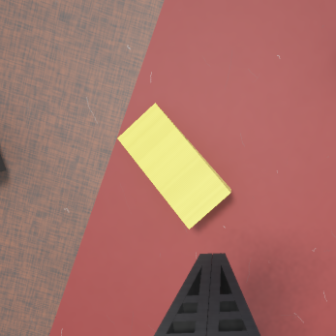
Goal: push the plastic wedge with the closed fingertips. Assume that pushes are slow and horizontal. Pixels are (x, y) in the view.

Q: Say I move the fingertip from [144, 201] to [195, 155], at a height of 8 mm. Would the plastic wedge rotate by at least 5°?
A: Yes.
